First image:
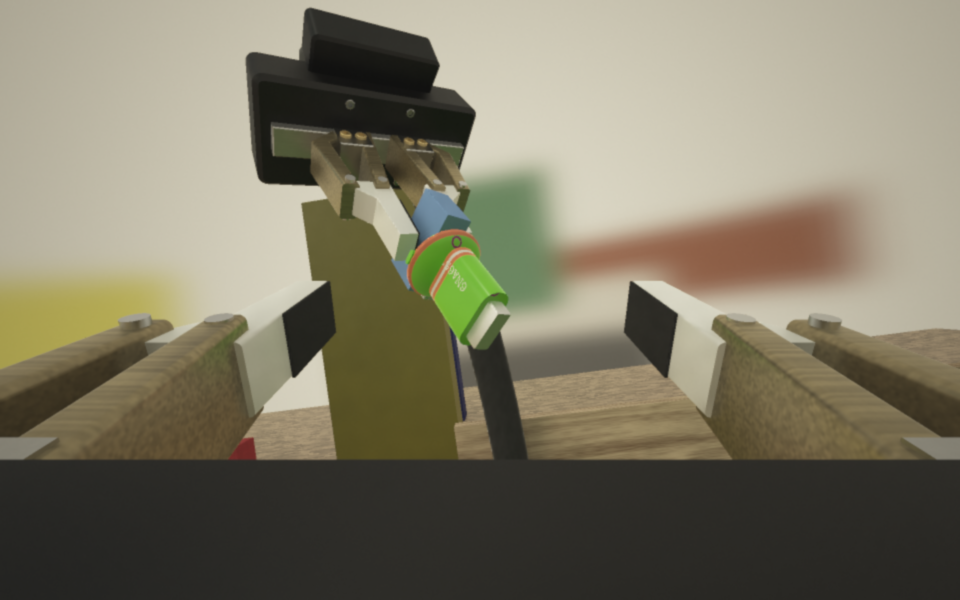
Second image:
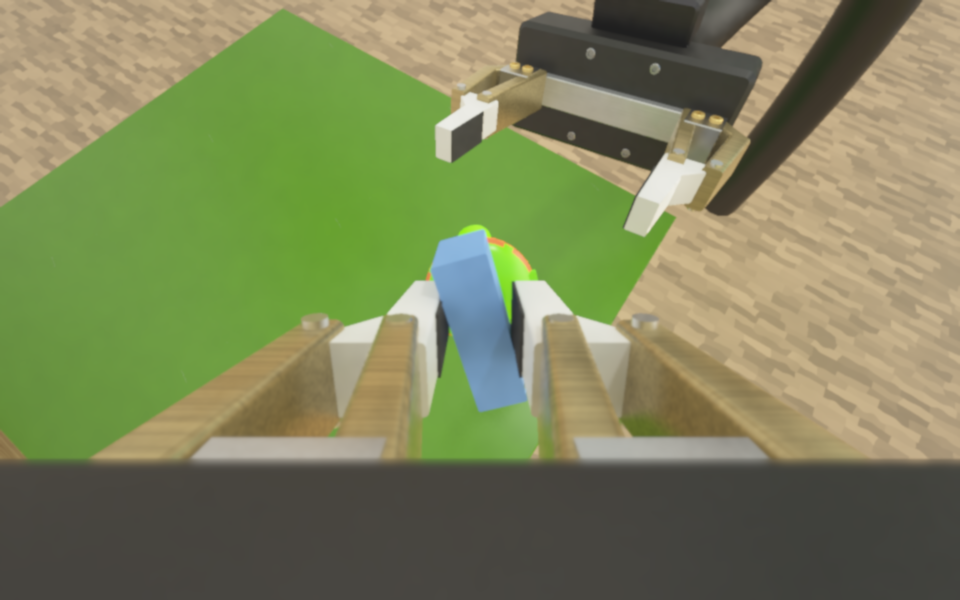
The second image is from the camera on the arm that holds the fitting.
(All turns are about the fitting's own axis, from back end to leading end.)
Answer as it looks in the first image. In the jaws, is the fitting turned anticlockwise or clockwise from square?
clockwise
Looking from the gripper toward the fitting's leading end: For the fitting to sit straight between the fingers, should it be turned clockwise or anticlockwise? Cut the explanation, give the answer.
clockwise
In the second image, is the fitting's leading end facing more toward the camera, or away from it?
away
